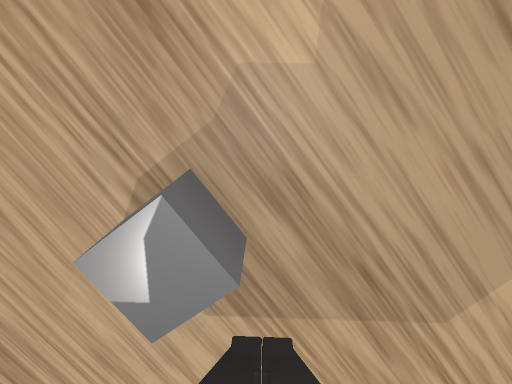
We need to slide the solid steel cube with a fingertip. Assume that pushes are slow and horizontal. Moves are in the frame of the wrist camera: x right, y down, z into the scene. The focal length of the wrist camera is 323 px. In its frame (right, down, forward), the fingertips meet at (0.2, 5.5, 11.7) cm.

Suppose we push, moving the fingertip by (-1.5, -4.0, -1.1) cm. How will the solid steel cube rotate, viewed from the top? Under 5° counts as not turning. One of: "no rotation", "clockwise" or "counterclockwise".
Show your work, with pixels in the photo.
The push goes from (262, 344) to (217, 239).
In the photo, it goes mostly up.
The center of mass is at (172, 248). Projected to the push's height, it's at (175, 244).
The push's line passes right of the center of mass.
Pushing up, right of the center of mass, turns it counterclockwise.
Answer: counterclockwise
